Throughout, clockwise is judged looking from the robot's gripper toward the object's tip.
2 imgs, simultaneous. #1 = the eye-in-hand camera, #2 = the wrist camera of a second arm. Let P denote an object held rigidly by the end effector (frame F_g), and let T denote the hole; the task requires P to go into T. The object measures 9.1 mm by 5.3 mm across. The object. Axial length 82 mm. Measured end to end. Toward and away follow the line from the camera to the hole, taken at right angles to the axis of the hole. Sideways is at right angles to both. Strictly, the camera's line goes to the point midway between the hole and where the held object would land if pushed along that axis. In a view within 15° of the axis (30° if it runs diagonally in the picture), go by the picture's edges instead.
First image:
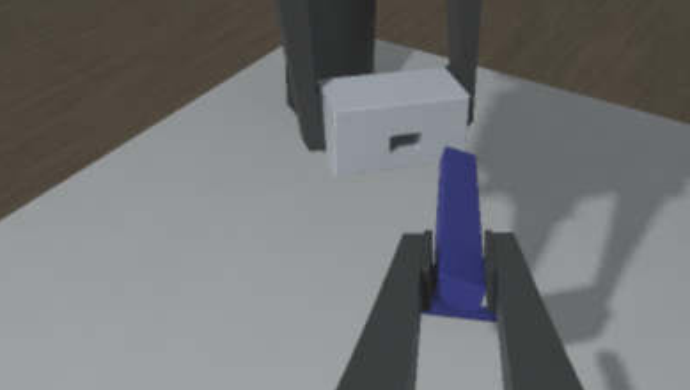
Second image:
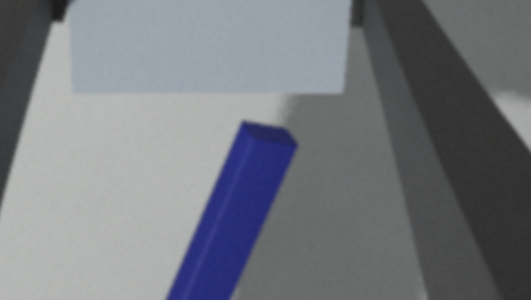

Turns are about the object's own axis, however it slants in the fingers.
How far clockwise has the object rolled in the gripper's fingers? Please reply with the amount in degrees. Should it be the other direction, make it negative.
19
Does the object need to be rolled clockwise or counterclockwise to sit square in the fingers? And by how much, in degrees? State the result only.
19° counterclockwise
